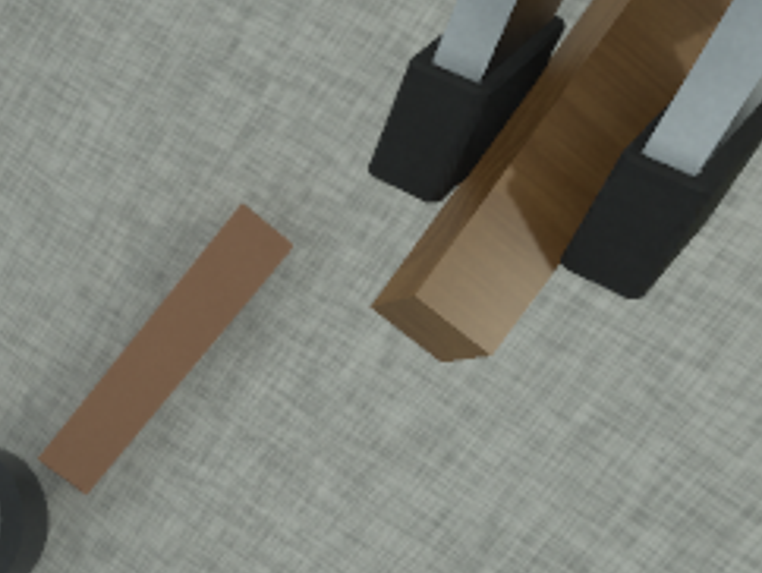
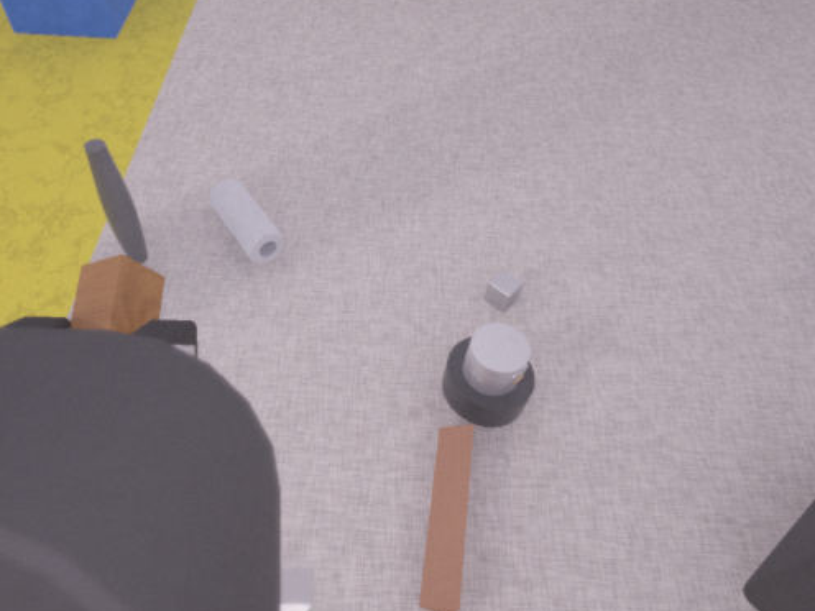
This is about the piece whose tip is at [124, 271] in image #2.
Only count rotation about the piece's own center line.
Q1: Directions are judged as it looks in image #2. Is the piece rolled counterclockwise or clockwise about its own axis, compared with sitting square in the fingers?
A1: counterclockwise

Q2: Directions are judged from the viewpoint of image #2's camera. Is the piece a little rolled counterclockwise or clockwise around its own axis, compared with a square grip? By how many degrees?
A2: 29.1° counterclockwise
